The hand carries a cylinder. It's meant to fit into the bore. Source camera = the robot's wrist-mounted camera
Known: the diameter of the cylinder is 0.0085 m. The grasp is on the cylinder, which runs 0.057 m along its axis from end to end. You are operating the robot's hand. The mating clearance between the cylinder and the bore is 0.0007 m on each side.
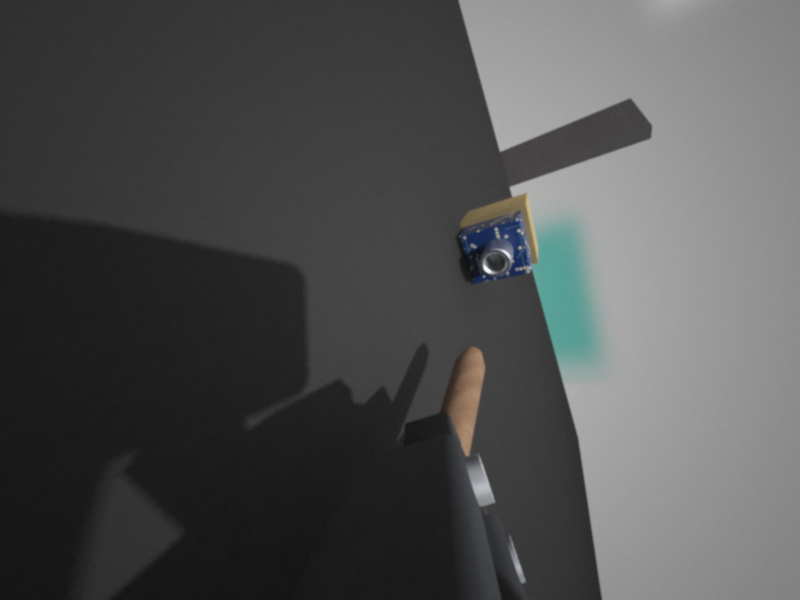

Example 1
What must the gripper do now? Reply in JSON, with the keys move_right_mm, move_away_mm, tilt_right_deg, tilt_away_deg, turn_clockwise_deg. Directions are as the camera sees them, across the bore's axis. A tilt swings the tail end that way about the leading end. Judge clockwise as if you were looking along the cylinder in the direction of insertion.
{"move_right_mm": -1.0, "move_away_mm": 1.9, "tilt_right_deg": -1, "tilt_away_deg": -3, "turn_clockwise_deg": 0}
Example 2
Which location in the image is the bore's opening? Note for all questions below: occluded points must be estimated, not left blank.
[494, 263]
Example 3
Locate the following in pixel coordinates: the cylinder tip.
[472, 353]
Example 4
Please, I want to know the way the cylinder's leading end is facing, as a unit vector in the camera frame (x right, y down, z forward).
[0.37, -0.56, 0.74]
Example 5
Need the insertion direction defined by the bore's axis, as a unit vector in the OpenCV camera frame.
[0.38, -0.51, 0.77]
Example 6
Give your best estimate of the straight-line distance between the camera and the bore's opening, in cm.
14.9 cm
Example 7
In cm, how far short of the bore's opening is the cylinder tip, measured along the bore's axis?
7.09 cm
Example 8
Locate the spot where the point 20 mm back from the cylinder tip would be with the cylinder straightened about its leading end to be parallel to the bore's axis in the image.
[458, 406]
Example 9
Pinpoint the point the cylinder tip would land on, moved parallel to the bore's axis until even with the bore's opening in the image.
[497, 260]
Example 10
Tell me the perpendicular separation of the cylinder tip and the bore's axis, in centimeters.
0.21 cm
